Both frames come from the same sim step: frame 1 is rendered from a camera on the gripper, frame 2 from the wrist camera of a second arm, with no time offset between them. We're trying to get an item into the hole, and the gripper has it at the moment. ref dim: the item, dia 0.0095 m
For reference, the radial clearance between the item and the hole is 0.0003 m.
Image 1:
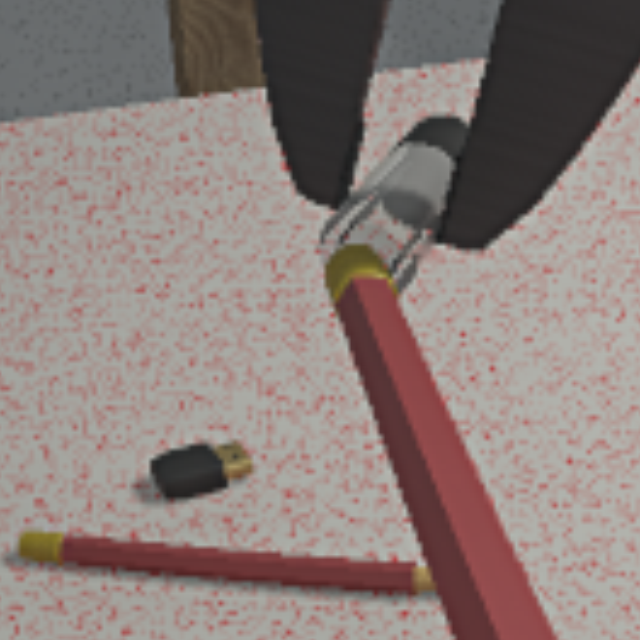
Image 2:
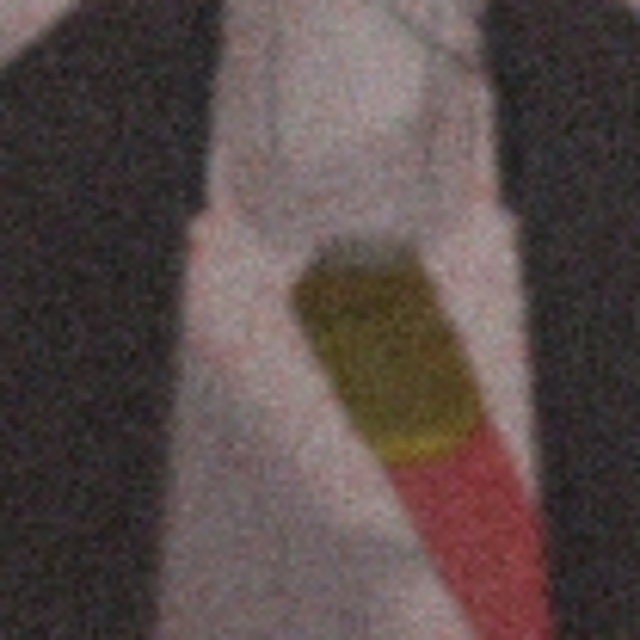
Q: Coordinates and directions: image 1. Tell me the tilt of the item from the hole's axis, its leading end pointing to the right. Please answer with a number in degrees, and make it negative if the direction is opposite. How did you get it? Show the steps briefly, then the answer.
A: Leading end at (354, 272)
50 mm back along its center line: (406, 401)
If it were straight, that would be at (251, 406)
The difference has a component of 148.4 px to the right
At about 7.93 px/mm, that's 148.4 / 7.93 = 18.7 mm
Its tail end leans asin(18.7 / 50) = 22° that way, so its leading end points to the left
Final answer: -22
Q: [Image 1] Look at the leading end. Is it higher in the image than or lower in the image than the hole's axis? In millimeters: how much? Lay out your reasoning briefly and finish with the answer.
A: Leading end at (354, 272), hole at (368, 253)
Gap along the axis ≈ 8.2 mm
Pushed straight in, it lands at (368, 254)
Its miss has a component of 1.2 px toward the bottom of the picture
Scale that way ≈ 6.21 px/mm
Offset = 1.2 / 6.21 = 0.2 mm
Final answer: Lower, 0.2 mm
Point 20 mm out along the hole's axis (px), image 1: (333, 297)
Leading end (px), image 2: (349, 270)
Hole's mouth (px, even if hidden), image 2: (350, 182)
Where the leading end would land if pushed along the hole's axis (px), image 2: (350, 180)
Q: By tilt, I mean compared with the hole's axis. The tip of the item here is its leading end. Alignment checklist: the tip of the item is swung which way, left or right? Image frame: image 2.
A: left
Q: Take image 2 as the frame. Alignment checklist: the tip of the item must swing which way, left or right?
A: right
